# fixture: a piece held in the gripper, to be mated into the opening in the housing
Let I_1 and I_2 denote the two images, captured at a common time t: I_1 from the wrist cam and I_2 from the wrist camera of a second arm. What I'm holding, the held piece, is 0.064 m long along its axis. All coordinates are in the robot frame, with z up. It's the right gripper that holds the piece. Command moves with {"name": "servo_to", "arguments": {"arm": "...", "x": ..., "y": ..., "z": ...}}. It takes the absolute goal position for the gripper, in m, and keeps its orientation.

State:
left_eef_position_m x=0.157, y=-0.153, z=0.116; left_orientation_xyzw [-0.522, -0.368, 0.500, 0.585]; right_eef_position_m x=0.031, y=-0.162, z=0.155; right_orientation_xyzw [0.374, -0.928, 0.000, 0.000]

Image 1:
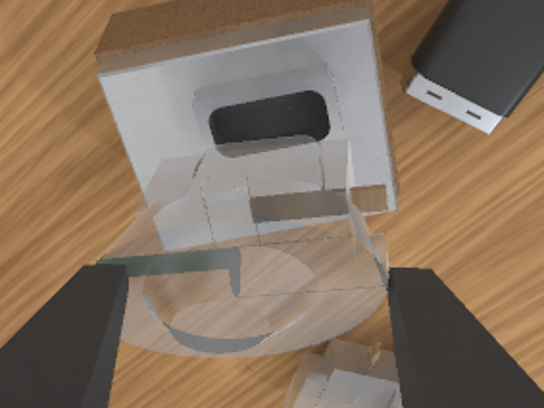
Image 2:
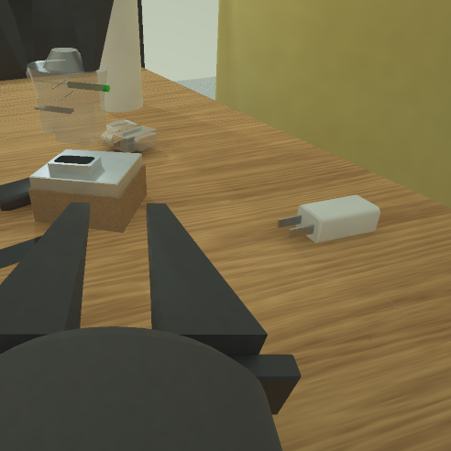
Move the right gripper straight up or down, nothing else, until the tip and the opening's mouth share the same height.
{"name": "servo_to", "arguments": {"arm": "right", "x": 0.031, "y": -0.162, "z": 0.140}}
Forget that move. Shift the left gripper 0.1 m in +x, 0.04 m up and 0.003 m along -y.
{"name": "servo_to", "arguments": {"arm": "left", "x": 0.257, "y": -0.156, "z": 0.156}}
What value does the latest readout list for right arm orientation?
[0.374, -0.928, 0.000, 0.000]
